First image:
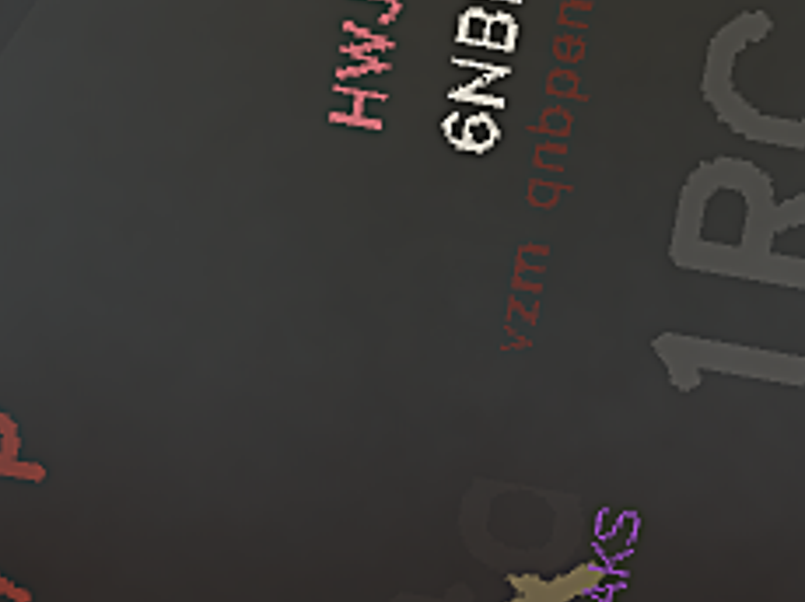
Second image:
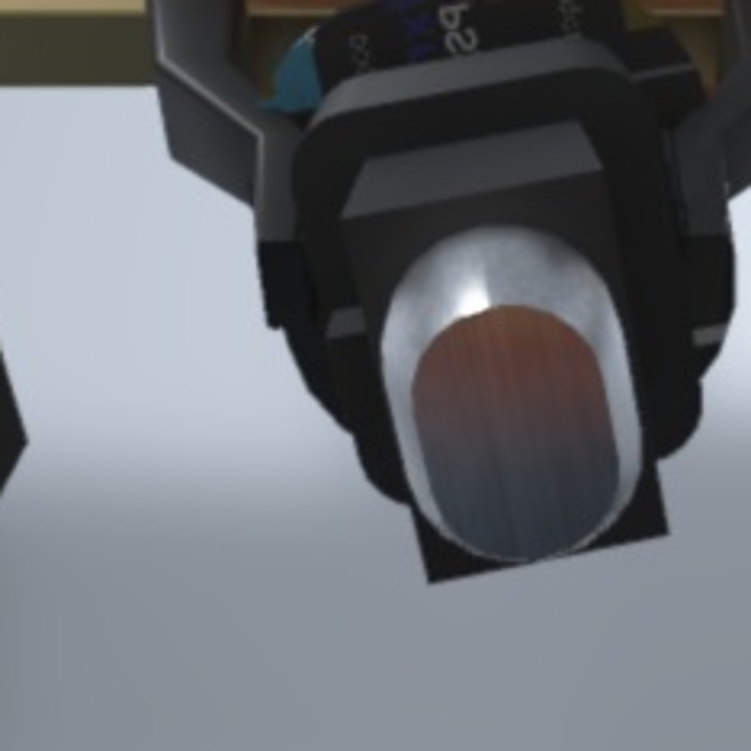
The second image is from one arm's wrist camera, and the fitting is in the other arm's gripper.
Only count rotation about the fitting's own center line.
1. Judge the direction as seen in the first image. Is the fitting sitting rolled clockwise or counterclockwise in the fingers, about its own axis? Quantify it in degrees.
clockwise, 10.3°

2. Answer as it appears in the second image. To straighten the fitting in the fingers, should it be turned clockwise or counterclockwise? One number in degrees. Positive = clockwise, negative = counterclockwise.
10.3

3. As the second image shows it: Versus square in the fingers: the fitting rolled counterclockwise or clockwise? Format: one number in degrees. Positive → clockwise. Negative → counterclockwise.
-10.3
